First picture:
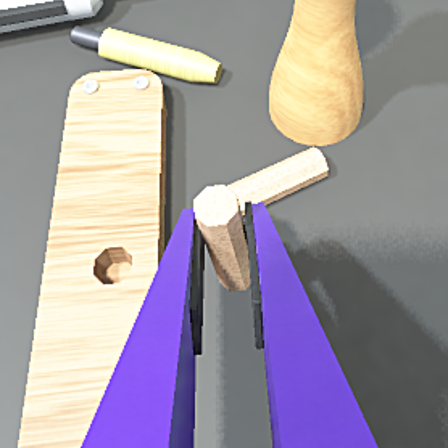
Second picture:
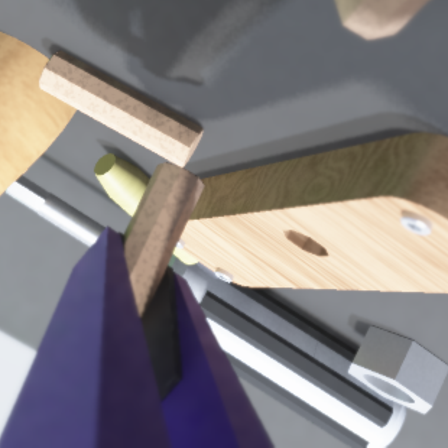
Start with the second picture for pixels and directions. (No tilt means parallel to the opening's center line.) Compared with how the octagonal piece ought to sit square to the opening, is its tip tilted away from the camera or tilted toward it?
Toward it

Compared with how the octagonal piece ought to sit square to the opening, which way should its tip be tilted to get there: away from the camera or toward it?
Away from the camera

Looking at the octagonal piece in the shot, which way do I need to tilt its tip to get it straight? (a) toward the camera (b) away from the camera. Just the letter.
b

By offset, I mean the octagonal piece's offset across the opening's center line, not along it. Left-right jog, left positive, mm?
-22.9 mm

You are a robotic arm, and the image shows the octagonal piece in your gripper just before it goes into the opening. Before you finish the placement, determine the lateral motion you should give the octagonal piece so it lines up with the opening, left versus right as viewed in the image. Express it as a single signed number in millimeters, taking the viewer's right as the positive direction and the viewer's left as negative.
+22.9 mm

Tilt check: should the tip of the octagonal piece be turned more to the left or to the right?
right

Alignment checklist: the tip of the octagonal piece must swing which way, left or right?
right

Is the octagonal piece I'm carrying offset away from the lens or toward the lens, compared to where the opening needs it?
It's offset toward the lens.

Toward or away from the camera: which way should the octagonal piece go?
Away from the camera
